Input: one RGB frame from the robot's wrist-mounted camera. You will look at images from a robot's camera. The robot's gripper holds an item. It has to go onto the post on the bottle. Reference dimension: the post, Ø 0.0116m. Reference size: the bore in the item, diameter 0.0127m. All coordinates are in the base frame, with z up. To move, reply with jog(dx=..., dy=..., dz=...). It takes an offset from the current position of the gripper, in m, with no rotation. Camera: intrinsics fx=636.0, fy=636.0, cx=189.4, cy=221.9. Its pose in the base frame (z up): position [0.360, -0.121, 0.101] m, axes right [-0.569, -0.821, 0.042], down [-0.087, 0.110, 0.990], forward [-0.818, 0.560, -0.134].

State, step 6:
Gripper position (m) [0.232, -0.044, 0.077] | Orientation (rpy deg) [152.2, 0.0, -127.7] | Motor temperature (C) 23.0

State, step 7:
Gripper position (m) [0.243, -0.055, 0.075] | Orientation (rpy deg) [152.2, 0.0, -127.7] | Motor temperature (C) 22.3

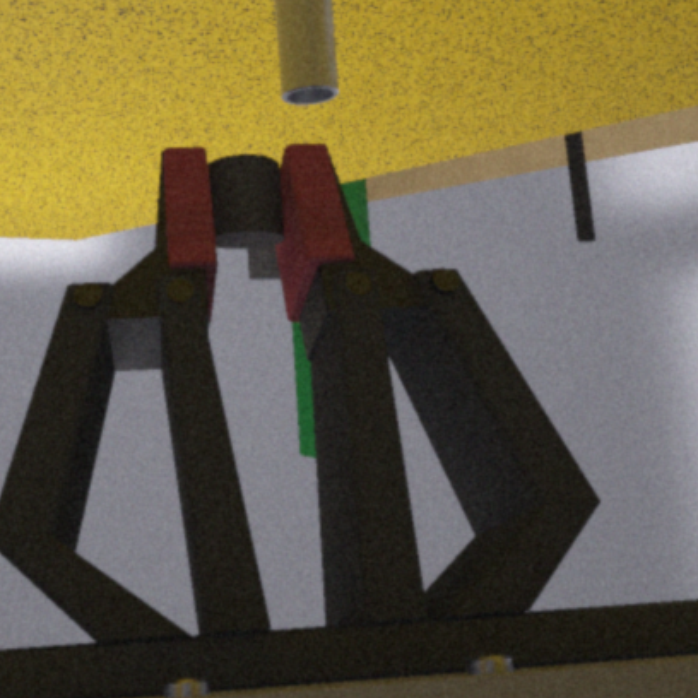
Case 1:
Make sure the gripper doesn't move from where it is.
jog(dx=0.000, dy=0.000, dz=0.000)
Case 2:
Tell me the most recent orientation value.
[152.2, 0.0, -127.7]
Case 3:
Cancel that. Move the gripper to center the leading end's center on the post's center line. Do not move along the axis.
jog(dx=-0.003, dy=-0.015, dz=0.000)
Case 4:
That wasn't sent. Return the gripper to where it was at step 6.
jog(dx=-0.011, dy=0.011, dz=0.002)
